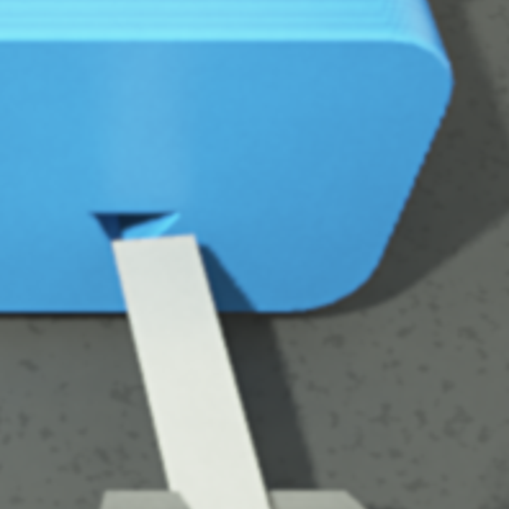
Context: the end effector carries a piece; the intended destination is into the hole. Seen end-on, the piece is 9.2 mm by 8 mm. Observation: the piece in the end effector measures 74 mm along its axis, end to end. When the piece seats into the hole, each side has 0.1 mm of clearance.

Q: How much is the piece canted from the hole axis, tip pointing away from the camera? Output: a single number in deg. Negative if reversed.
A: -5
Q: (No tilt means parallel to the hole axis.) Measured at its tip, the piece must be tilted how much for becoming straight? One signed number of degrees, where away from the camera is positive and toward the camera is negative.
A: +5°
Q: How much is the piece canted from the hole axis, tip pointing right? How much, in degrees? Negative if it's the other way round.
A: -5
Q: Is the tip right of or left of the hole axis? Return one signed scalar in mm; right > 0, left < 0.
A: 2
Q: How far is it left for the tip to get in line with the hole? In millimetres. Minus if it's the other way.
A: 2
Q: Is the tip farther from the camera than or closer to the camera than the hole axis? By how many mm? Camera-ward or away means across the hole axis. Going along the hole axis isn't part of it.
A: 1 mm farther
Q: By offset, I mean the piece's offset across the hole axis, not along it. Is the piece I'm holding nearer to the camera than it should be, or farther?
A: It's farther than it should be.
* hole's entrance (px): (131, 231)
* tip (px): (148, 250)
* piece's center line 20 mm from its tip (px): (185, 398)
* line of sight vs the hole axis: 47 degrees
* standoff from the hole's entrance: 2 mm
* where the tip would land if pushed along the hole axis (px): (146, 235)
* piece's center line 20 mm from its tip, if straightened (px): (169, 392)
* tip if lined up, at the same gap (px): (133, 246)
